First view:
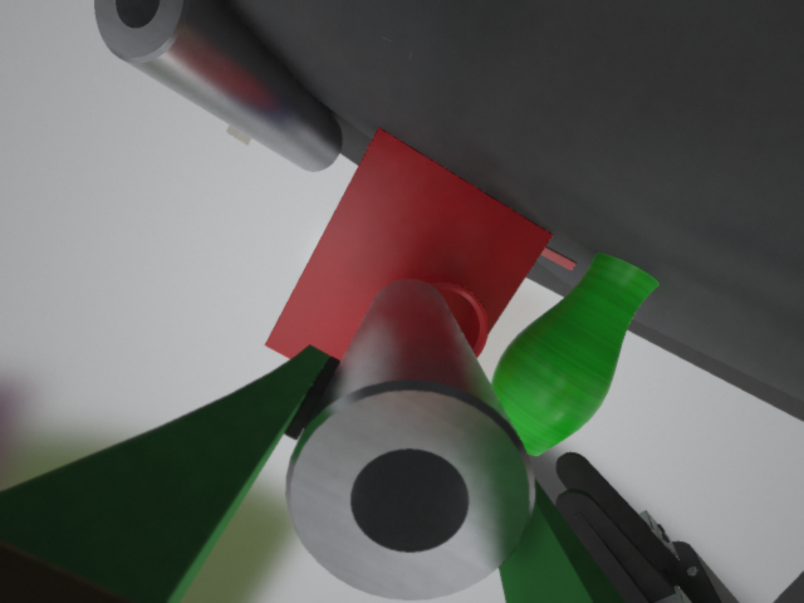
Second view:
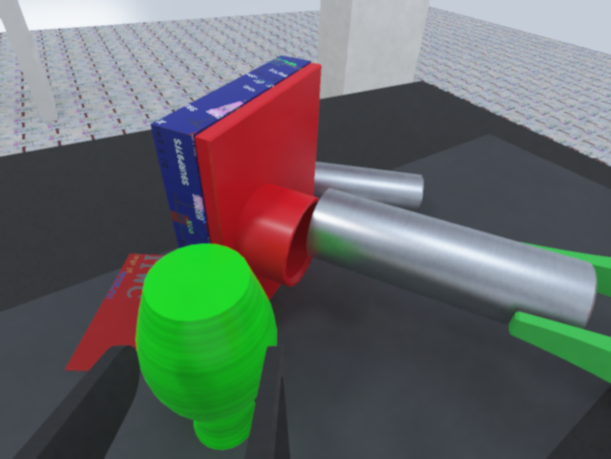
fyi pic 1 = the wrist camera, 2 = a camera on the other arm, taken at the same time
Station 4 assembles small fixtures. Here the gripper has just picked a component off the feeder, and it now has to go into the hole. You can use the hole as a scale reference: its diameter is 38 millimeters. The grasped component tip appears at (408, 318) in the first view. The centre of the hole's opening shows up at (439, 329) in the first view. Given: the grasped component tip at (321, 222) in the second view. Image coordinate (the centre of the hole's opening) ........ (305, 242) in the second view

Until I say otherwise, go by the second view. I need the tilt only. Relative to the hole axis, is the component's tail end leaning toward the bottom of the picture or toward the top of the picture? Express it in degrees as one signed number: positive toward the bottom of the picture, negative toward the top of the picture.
0.0
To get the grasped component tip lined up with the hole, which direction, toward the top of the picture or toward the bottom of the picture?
down
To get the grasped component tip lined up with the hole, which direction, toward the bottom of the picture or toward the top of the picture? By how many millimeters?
12.1 mm down
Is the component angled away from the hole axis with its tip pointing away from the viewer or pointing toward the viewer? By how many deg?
0.0 degrees
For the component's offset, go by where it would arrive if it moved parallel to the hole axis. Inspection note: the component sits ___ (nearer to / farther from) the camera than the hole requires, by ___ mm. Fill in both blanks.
Farther from, 10.1 mm
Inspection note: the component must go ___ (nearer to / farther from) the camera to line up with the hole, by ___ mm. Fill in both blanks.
Nearer to, 10.1 mm
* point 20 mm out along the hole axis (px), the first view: (444, 342)
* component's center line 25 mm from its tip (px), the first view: (408, 332)
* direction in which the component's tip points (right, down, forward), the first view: [0.01, -0.20, 0.98]
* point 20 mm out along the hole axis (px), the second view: (343, 255)
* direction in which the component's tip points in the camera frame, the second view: [-0.91, -0.29, 0.30]
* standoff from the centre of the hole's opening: 1.7 mm
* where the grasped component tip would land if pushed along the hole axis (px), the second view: (318, 221)
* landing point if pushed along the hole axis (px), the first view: (408, 317)
